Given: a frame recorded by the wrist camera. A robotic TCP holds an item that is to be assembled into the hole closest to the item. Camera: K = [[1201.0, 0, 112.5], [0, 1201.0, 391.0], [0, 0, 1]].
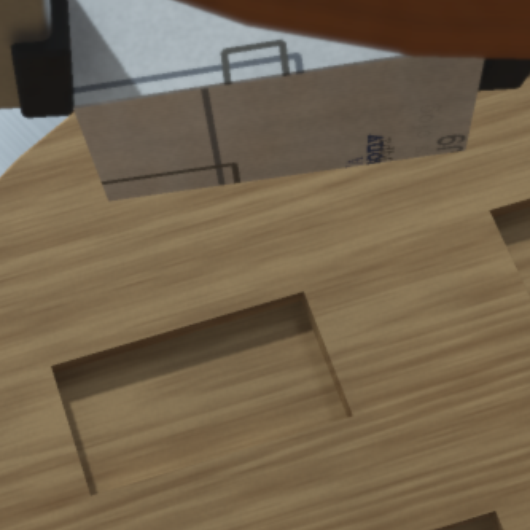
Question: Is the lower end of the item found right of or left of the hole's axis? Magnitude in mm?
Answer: Right, 6.0 mm

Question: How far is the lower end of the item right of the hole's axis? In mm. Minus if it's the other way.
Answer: 6.0

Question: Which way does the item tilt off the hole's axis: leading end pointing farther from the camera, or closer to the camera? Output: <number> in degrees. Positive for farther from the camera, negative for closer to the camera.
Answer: 3

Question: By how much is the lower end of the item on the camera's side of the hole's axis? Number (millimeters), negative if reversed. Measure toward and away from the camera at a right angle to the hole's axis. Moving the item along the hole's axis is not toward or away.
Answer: -7.4

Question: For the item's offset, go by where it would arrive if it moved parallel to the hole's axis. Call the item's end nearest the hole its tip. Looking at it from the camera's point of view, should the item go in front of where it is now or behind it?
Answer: front

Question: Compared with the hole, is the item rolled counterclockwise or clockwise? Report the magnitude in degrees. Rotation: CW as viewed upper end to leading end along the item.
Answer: Clockwise, 13 degrees

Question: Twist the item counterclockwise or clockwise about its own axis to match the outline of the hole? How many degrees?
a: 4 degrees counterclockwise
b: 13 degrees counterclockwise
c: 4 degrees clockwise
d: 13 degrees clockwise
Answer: b

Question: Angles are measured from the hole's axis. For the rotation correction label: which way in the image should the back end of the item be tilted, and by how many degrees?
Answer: Right, 7°

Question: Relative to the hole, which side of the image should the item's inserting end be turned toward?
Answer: Left

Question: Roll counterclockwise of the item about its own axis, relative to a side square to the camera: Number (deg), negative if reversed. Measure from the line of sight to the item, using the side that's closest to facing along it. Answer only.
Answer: 2
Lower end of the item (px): (274, 109)
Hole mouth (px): (200, 390)
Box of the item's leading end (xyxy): [99, 16, 465, 202]
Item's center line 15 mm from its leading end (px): (268, 38)
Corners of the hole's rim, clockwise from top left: (50, 366), (303, 291), (353, 416), (90, 495)
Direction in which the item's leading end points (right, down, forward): [0.17, 0.31, 0.93]
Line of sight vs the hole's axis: 20 degrees
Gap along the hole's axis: 83.1 mm
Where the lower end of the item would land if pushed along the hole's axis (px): (236, 358)
